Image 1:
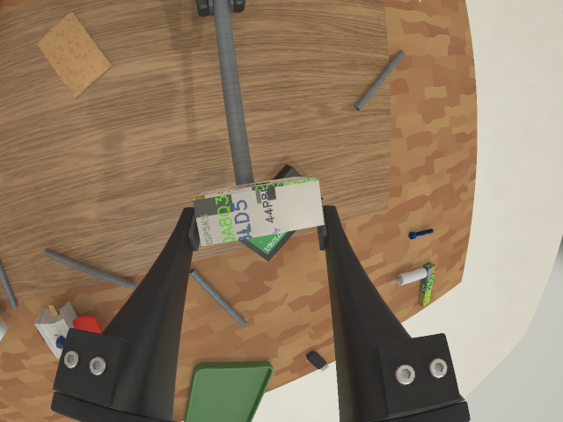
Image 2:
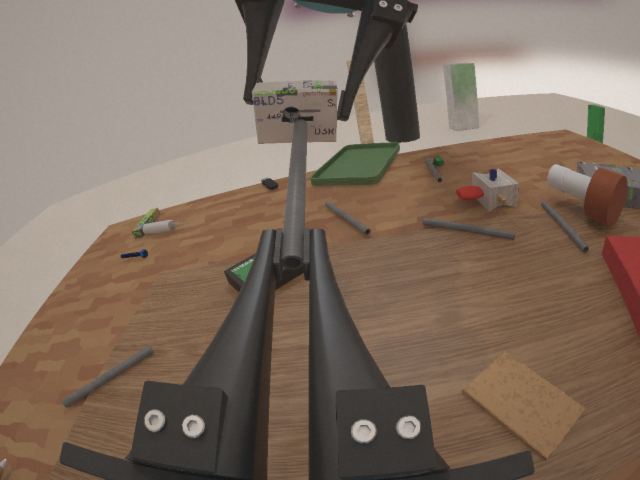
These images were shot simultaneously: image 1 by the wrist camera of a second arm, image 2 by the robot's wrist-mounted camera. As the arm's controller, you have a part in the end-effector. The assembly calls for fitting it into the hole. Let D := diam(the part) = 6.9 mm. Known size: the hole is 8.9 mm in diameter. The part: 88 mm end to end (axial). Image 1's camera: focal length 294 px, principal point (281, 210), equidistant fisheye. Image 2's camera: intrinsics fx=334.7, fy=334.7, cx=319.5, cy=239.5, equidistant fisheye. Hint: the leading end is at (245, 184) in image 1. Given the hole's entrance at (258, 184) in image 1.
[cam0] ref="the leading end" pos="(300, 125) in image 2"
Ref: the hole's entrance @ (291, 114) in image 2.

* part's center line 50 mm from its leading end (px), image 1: (227, 60)
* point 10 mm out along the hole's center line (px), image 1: (254, 156)
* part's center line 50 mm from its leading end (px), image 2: (296, 185)
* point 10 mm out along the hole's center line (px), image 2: (290, 122)
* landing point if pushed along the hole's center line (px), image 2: (300, 125)
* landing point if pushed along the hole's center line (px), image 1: (245, 185)

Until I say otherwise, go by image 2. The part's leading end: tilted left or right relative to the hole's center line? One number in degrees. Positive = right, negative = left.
-1

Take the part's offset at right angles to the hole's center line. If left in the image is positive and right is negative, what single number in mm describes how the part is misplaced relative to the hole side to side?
-5 mm

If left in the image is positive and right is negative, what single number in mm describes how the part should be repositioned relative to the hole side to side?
+5 mm

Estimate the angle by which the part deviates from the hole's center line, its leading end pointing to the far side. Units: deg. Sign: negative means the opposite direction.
-2

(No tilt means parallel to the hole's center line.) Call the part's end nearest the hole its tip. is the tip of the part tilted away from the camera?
no

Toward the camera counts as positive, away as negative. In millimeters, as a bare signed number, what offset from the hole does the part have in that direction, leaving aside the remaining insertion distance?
-5

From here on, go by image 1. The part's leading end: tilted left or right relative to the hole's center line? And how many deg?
0 degrees
